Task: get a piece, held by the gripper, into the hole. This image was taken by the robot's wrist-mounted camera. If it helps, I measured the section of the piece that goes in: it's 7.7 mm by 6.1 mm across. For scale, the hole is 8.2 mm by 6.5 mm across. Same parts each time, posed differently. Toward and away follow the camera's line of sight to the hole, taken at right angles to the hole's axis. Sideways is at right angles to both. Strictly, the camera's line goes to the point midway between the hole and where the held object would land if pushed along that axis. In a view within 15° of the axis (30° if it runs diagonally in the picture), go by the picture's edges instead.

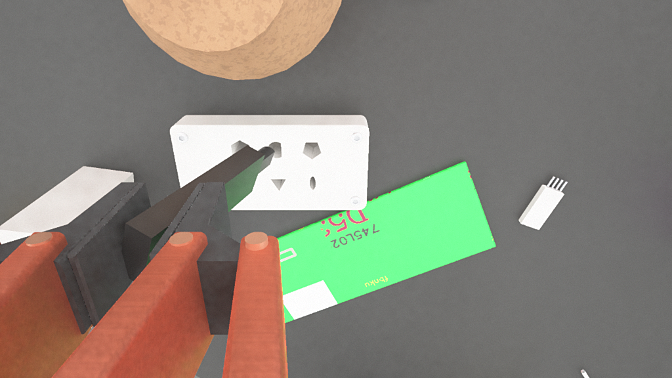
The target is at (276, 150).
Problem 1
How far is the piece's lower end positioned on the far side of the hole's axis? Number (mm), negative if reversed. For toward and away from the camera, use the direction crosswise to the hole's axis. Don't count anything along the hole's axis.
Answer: -7.0
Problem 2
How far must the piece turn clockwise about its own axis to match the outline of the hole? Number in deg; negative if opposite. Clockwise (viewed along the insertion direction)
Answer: -23
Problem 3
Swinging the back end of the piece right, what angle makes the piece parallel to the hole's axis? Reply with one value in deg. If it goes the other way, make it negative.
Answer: 17
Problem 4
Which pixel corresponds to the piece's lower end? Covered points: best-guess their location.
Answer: (268, 155)
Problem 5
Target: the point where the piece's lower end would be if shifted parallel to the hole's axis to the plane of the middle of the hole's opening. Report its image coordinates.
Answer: (276, 134)
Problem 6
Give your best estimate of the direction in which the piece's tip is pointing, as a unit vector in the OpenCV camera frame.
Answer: [0.31, -0.41, 0.86]

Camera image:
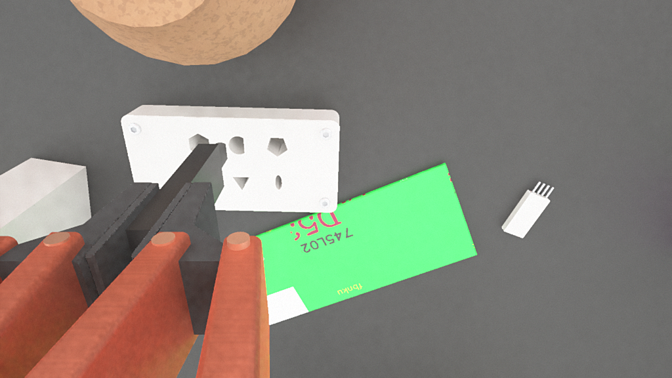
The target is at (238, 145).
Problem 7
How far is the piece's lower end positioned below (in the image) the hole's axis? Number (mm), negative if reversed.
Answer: -0.8
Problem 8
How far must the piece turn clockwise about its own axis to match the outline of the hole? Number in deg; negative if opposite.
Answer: 2
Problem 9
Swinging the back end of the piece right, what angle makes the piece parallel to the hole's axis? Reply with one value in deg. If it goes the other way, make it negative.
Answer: 0
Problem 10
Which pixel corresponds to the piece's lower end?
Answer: (221, 151)
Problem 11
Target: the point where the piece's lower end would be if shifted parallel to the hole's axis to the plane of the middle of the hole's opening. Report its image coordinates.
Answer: (226, 143)
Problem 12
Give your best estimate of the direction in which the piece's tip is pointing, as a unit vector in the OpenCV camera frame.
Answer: [-0.01, -0.45, 0.89]

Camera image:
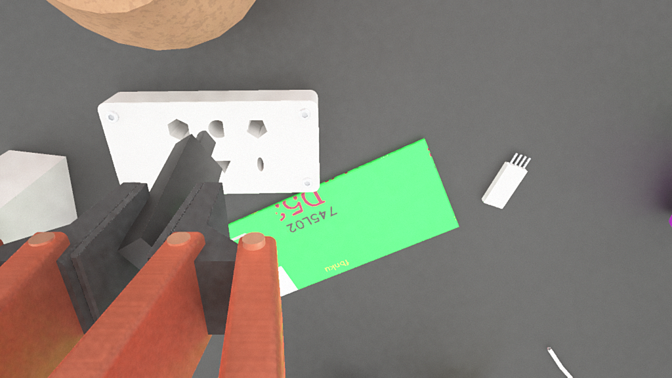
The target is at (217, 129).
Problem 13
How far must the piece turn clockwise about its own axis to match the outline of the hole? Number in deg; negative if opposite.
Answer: 30
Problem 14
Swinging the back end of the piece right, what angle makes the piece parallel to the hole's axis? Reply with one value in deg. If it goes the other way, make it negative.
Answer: -4
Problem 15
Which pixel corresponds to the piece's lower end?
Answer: (206, 138)
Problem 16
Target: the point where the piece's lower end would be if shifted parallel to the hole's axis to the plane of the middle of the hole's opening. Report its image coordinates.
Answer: (213, 127)
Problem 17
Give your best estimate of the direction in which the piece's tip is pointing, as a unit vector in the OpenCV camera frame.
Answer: [-0.09, -0.54, 0.84]

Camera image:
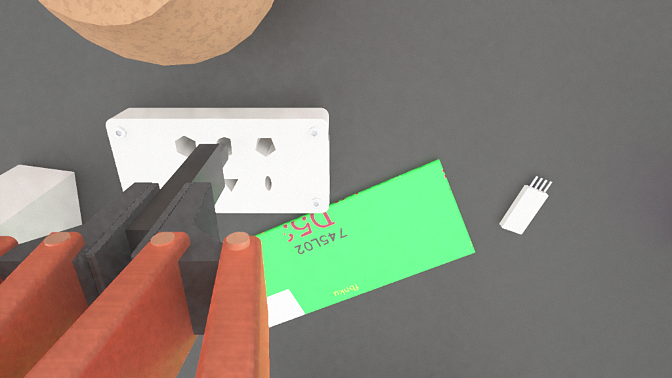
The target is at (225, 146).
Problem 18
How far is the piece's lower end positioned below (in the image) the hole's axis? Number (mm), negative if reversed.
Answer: 0.0
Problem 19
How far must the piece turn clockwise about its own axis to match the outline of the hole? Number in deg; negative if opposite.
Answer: 0
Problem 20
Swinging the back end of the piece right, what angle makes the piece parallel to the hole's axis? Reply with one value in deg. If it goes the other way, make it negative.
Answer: 0
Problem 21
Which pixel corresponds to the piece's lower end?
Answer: (222, 151)
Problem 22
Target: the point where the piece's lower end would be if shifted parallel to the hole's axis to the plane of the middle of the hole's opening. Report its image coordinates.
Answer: (225, 146)
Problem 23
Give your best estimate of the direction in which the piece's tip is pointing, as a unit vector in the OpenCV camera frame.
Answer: [0.00, -0.45, 0.89]

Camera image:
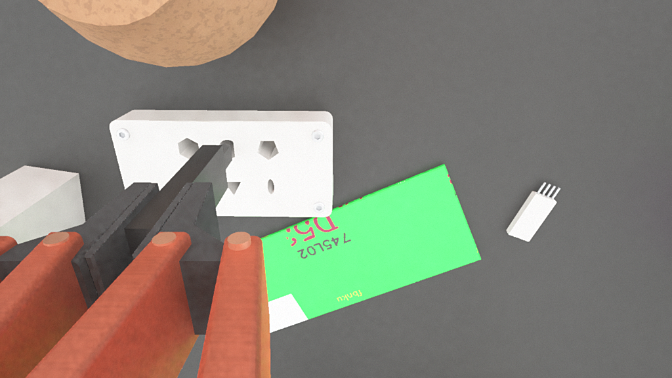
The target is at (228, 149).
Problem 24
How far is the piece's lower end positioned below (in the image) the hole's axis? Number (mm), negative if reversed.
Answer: 0.0
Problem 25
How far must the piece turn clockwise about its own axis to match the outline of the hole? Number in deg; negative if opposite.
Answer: 0
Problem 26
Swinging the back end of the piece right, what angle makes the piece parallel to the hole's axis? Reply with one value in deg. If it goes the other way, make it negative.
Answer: 0
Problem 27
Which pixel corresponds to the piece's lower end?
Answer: (226, 152)
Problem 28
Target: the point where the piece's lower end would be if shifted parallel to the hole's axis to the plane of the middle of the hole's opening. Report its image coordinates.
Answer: (228, 149)
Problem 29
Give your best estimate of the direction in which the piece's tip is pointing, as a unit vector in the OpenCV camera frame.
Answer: [0.02, -0.44, 0.90]

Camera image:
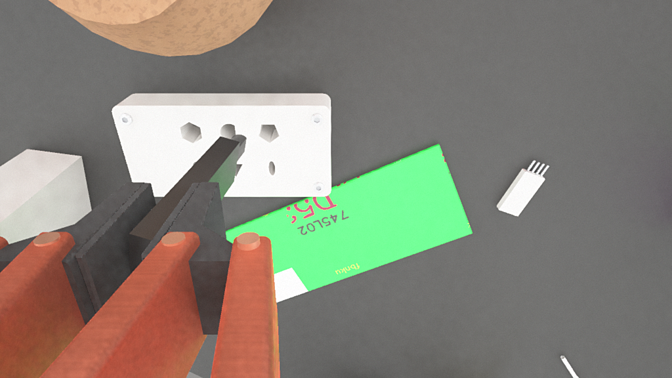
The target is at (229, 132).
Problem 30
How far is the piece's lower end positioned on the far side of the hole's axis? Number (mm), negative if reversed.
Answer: -4.0
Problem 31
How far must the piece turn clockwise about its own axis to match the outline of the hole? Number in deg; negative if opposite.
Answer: -15
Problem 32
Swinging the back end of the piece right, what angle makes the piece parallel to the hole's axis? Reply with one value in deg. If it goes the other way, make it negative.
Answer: 6
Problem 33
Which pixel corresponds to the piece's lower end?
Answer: (240, 142)
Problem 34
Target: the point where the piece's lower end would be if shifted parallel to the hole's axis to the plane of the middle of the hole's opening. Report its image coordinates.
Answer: (246, 131)
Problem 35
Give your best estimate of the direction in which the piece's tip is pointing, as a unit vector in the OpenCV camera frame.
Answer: [0.13, -0.51, 0.85]

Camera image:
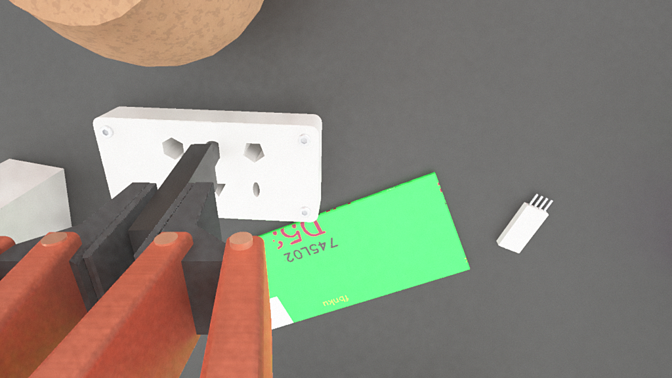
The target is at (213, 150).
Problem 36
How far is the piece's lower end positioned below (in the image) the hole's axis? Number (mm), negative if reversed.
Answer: 0.0
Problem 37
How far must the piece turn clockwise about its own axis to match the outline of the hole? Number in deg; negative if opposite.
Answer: 2
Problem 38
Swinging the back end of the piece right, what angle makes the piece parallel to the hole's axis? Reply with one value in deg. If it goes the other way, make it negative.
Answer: -6
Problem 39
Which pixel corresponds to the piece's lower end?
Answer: (213, 150)
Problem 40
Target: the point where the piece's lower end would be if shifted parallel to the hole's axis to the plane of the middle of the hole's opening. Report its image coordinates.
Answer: (213, 150)
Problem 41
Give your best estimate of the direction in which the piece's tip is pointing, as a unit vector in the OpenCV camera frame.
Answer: [-0.06, -0.45, 0.89]

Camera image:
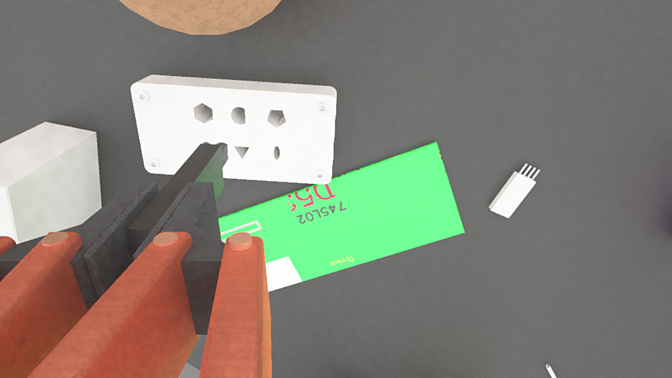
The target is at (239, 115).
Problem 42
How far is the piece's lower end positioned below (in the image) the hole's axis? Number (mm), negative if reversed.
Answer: 6.9
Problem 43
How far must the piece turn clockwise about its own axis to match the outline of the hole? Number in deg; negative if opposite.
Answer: 0
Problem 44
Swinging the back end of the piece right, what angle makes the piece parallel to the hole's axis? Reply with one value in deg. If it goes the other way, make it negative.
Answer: -2
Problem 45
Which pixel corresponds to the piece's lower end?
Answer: (222, 151)
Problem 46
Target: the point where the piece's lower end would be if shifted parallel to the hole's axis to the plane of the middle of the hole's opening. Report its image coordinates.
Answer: (237, 130)
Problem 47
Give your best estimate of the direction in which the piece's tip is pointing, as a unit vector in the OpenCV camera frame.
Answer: [0.00, -0.45, 0.89]
